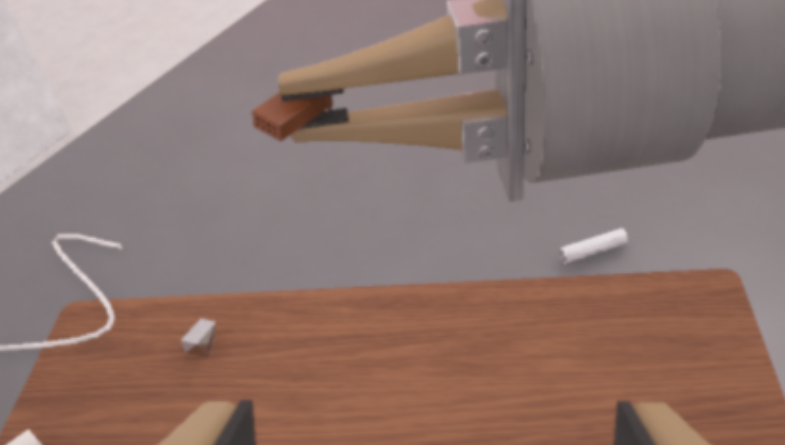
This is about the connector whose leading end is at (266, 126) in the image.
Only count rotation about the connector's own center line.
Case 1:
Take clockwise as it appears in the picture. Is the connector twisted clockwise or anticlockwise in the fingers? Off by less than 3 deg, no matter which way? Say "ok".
Clockwise
